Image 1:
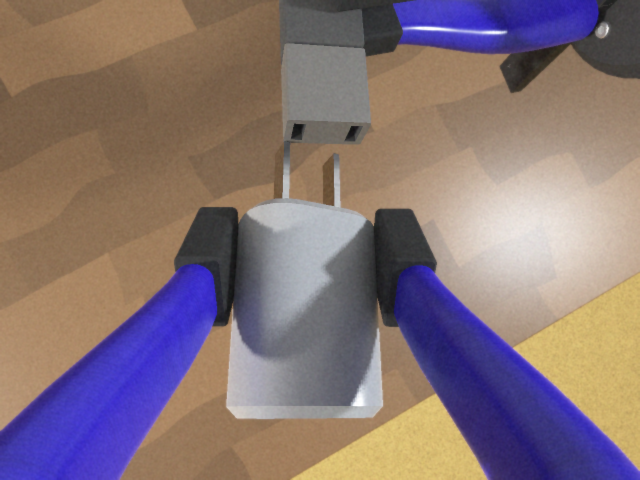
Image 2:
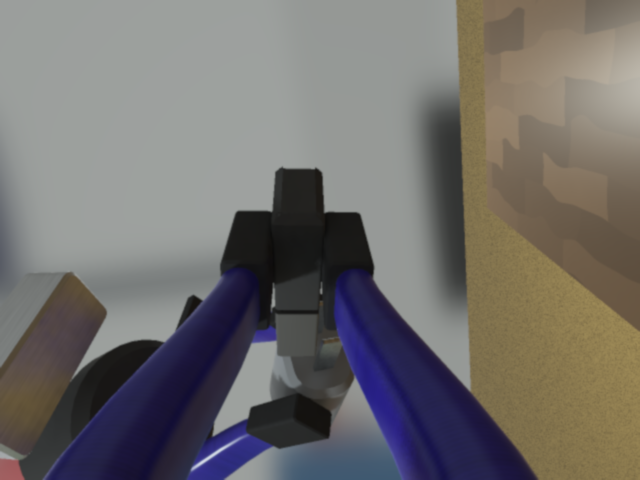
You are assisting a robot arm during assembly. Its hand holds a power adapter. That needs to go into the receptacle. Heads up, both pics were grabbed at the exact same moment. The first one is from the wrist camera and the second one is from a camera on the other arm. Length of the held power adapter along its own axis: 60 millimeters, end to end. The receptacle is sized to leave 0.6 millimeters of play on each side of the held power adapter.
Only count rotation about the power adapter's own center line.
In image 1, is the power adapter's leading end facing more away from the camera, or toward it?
Away

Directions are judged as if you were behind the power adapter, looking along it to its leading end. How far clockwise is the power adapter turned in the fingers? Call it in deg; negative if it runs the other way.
23

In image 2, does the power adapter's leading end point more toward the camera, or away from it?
Toward

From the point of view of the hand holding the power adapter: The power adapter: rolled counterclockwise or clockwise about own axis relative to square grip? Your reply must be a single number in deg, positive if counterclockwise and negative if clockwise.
-23

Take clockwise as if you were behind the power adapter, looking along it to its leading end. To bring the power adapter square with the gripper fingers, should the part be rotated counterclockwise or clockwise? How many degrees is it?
23° counterclockwise

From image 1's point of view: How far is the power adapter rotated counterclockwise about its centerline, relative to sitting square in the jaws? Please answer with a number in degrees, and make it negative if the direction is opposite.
-23
